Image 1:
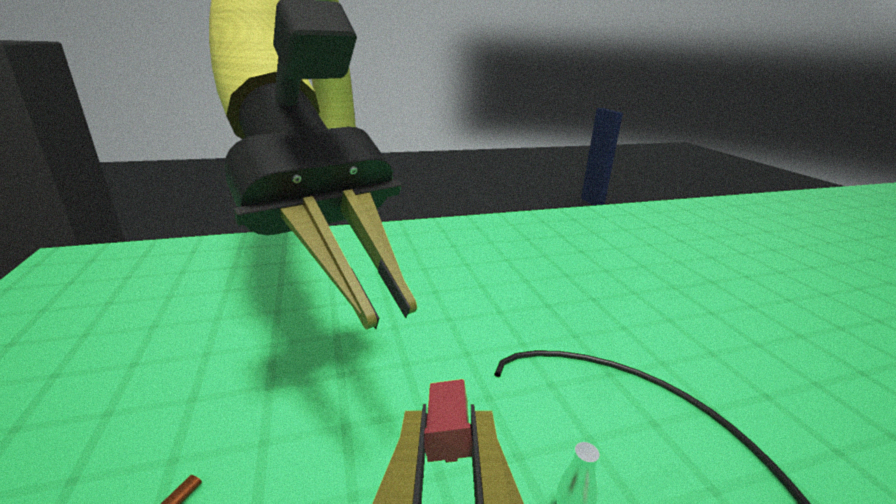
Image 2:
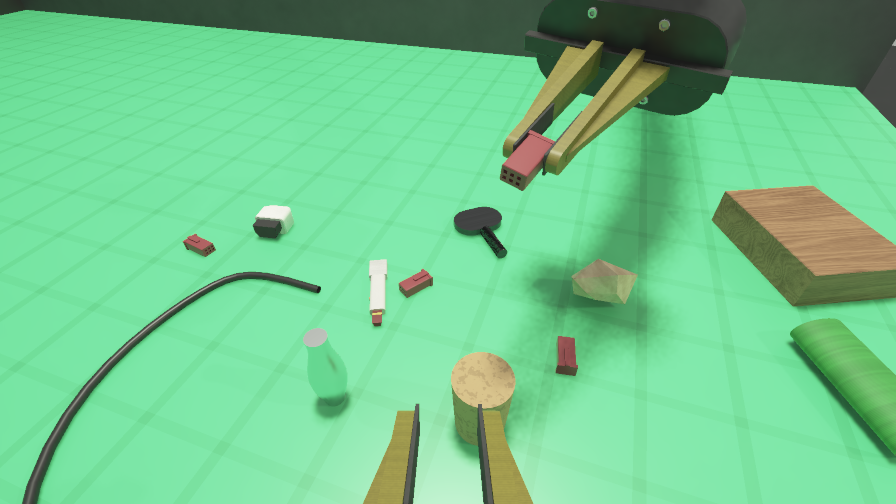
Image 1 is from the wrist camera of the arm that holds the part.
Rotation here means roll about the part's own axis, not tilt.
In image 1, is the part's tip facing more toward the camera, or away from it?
away

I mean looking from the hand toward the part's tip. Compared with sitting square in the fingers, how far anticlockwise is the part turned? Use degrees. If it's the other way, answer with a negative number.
+9
